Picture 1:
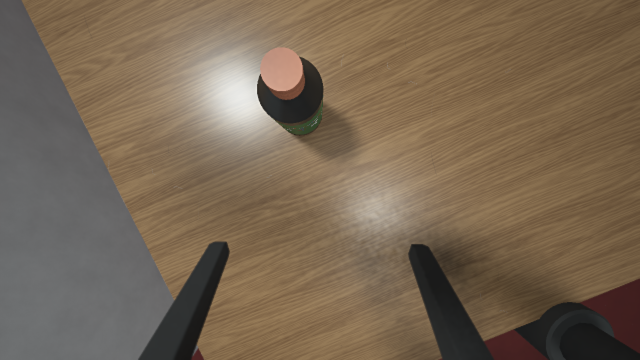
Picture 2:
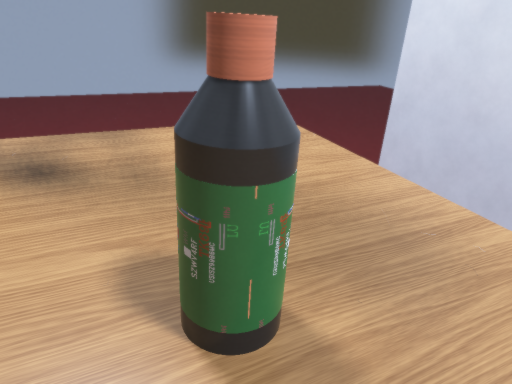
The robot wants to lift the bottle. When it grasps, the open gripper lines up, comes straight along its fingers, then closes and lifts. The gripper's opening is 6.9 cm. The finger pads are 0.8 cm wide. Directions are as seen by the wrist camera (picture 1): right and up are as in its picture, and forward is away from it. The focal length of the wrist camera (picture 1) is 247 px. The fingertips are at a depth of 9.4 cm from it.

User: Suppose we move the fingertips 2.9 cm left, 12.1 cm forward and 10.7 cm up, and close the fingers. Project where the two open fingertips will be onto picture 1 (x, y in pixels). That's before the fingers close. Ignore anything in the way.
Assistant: [246, 86] and [325, 87]

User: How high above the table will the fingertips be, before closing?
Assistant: 10.3 cm

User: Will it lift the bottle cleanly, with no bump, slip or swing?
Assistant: Yes.
